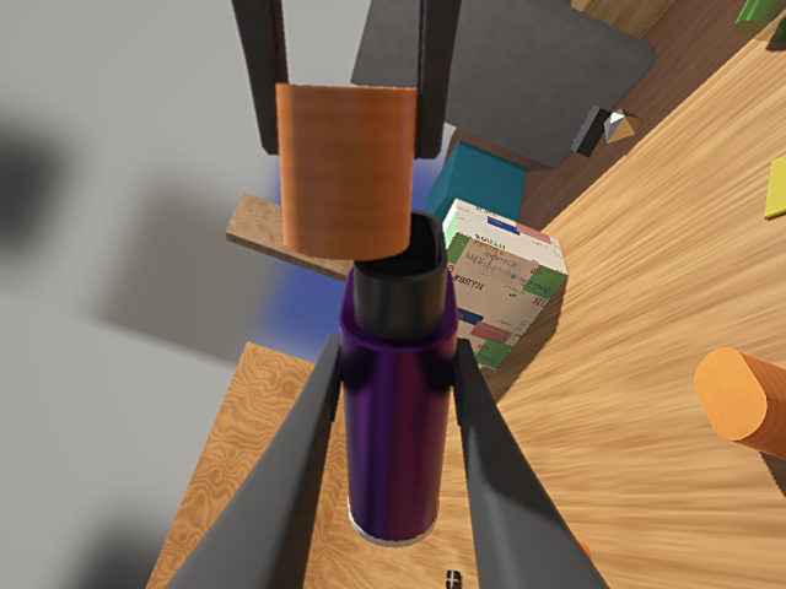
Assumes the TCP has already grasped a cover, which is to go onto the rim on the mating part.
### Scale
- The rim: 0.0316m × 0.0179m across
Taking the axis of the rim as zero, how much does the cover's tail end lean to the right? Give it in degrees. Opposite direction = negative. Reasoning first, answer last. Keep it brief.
Leading end at x=351, y=230
20 mm back along its center line: x=352, y=121
If it were straight, that would be at x=347, y=125
The difference has a component of 3.1 px to the right
At about 5.76 px/mm, that's 3.1 / 5.76 = 0.5 mm
Its tail end leans asin(0.5 / 20) = 1° that way, so its leading end points to the left
=> 1
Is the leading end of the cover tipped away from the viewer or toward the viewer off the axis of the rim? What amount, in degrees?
toward, 11°
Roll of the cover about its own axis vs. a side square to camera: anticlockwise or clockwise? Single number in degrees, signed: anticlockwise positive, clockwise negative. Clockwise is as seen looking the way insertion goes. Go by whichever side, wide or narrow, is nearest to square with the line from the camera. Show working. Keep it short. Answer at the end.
Across its leading end, its midline runs from x=294, y=228 to x=408, y=233
Square to the camera, that would run from x=293, y=229 to x=408, y=231
So it's rolled about 6° clockwise
=> -6
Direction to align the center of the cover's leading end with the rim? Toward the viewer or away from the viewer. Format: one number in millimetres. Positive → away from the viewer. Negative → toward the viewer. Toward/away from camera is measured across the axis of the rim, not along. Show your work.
Leading end at x=351, y=230, rim at x=401, y=240
Gap along the axis ≈ 3.5 mm
Pushed straight on, it lands at x=351, y=247
Its miss has a component of 6.7 px toward the viewer
Scale that way ≈ 2.35 px/mm
Offset = 6.7 / 2.35 = 2.9 mm
=> 2.9
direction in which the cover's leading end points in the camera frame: [-0.04, 0.92, 0.38]
